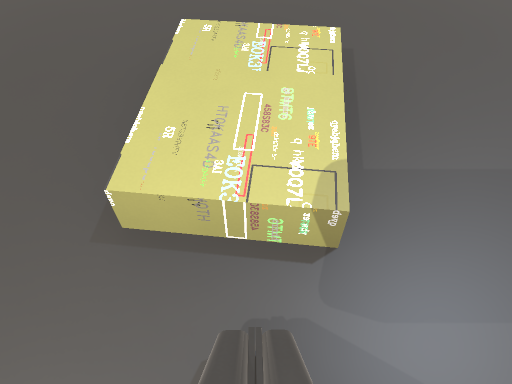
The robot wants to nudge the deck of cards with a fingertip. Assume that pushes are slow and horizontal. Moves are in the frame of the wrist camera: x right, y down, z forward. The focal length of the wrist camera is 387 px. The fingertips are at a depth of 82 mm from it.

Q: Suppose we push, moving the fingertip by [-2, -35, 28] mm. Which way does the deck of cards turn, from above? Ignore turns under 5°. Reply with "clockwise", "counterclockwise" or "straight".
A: straight

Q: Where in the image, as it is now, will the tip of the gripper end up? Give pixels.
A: [247, 185]

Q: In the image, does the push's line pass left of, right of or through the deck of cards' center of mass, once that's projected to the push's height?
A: Through it

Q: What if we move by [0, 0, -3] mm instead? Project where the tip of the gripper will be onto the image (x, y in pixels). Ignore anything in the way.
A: [255, 357]

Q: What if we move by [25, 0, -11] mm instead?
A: [394, 376]
